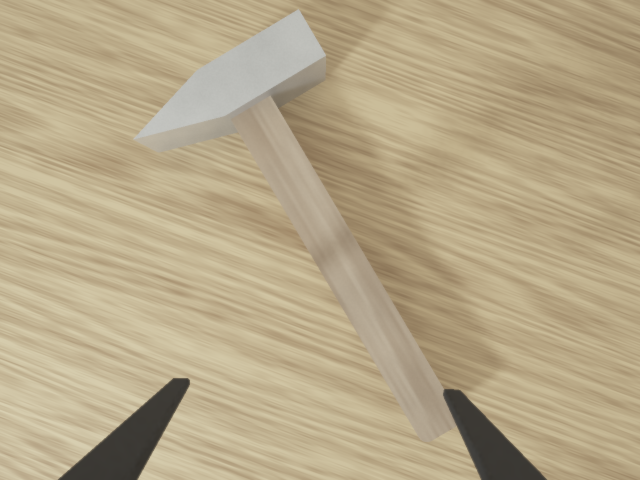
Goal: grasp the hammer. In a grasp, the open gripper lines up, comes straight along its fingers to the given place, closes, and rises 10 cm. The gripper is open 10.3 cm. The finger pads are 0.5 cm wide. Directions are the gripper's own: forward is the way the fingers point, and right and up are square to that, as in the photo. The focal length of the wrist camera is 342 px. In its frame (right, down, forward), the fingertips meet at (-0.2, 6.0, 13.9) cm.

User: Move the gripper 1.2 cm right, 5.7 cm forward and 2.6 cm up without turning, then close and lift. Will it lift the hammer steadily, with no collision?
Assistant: No

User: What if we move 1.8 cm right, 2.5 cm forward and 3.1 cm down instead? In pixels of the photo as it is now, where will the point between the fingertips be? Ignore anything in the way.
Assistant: (351, 407)

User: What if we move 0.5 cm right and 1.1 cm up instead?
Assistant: (329, 362)
